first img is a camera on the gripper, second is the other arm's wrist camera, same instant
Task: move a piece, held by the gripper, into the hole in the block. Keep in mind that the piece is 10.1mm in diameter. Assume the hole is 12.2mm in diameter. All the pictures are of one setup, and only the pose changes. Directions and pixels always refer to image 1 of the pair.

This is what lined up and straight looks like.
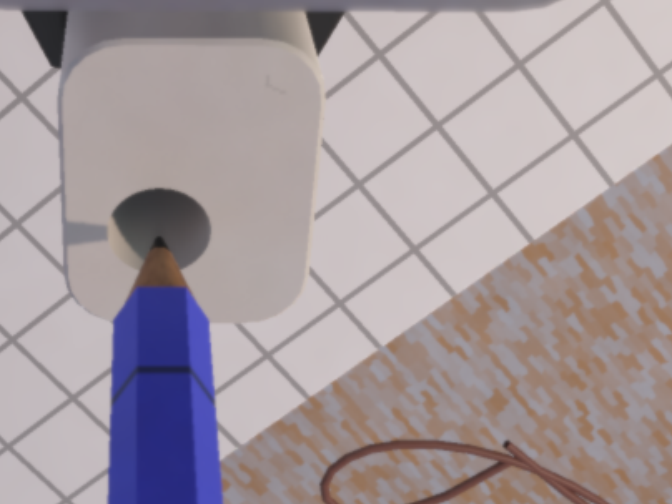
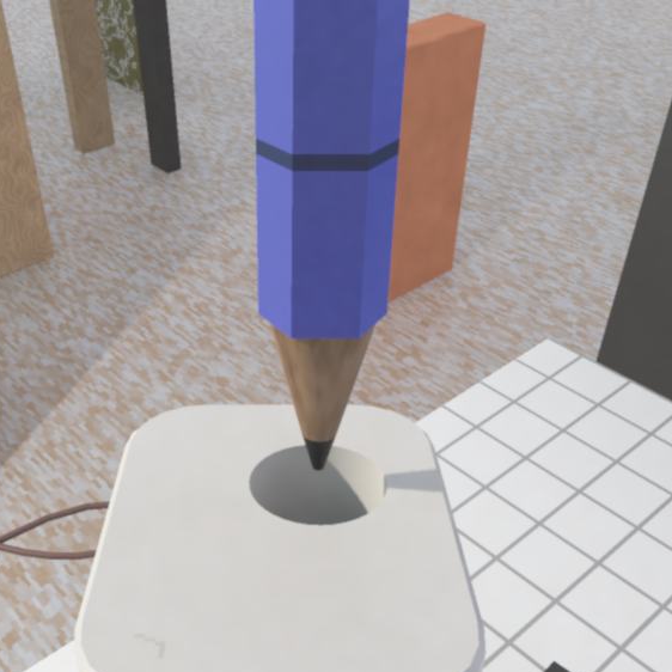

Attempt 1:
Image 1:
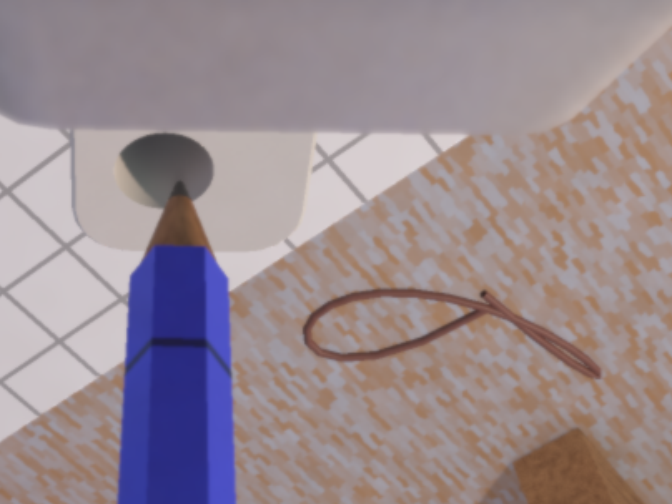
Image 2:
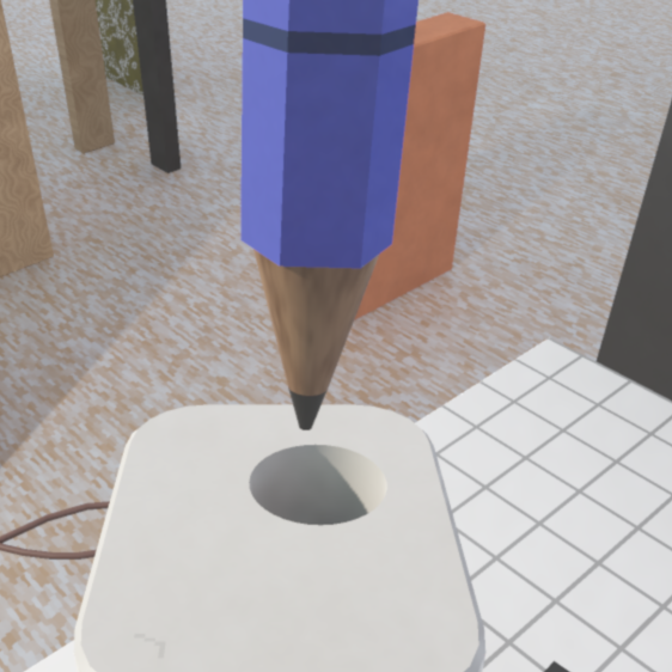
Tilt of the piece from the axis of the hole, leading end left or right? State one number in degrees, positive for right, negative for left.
2
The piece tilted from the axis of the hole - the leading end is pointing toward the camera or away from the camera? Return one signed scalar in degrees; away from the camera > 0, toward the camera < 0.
1
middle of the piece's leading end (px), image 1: (179, 184)
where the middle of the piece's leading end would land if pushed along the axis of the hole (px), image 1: (177, 129)

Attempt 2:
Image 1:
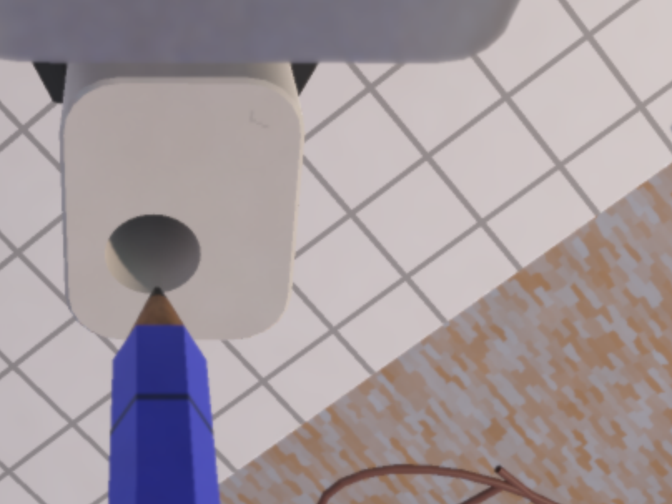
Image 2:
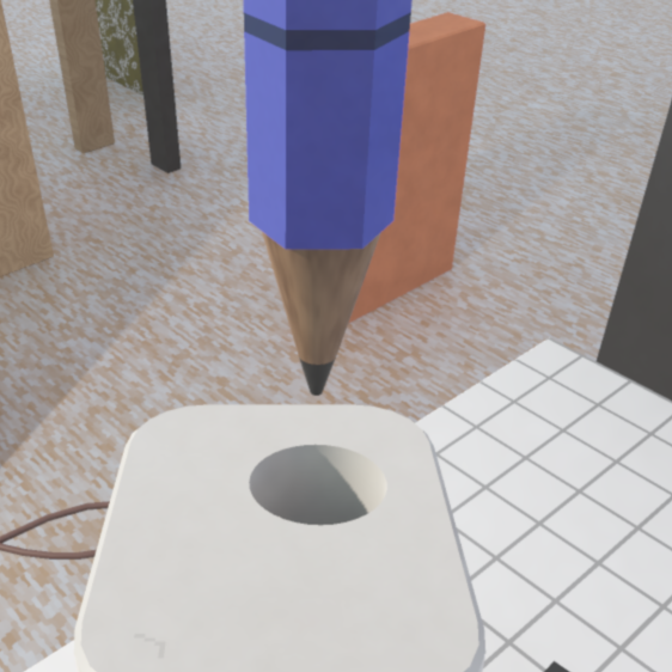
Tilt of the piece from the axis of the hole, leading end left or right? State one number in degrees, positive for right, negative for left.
0
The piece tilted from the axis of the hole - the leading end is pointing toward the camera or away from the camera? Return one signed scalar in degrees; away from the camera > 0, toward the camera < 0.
6
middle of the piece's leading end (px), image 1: (157, 290)
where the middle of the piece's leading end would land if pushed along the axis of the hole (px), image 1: (156, 242)

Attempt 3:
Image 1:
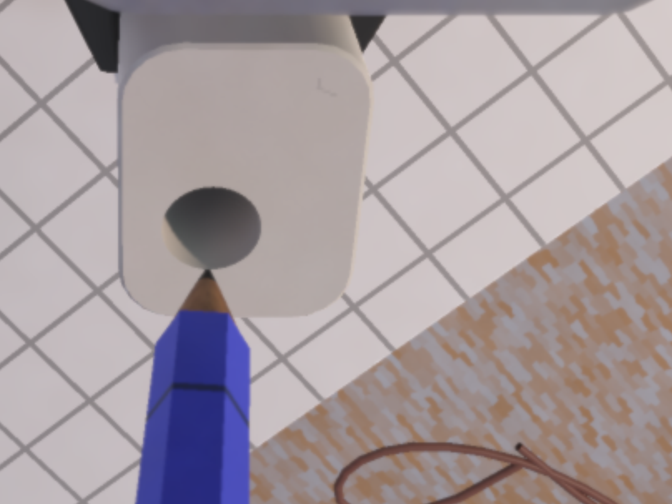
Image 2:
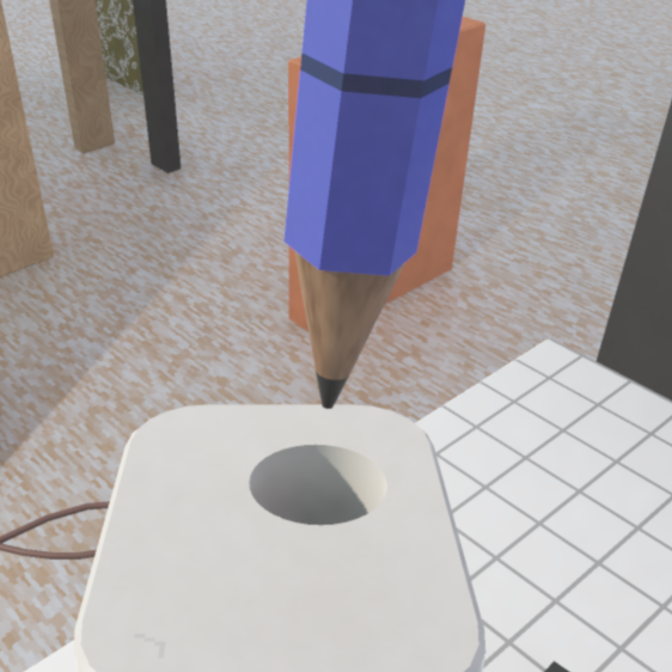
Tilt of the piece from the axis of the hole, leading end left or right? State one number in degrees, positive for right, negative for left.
4
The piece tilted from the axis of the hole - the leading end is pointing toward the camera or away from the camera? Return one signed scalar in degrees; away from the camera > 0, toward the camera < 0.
5
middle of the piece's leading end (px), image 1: (207, 272)
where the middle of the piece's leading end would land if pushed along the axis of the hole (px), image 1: (204, 238)
